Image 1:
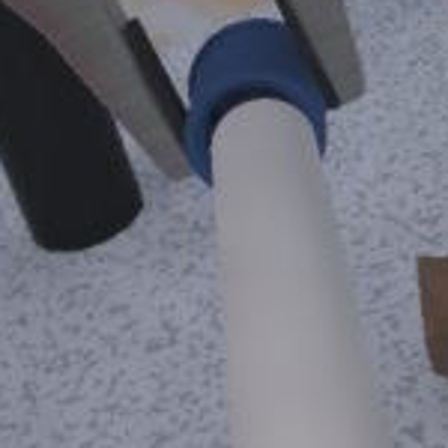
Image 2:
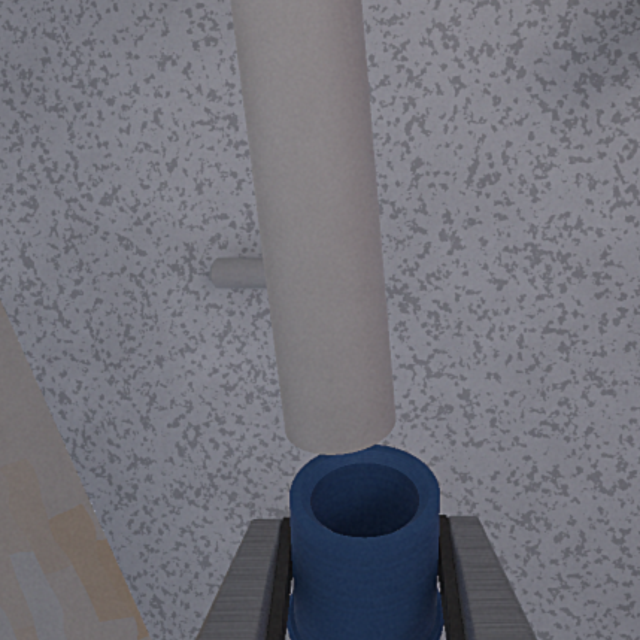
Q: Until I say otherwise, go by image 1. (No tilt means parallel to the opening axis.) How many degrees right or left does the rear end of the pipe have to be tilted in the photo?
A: 5° left.

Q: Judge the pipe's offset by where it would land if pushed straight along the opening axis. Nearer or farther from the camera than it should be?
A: nearer

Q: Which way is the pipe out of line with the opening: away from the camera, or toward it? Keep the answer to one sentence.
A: It is out of line toward the camera.

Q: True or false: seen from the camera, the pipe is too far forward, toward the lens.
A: True

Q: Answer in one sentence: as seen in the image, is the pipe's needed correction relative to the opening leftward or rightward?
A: Its needed correction is leftward.
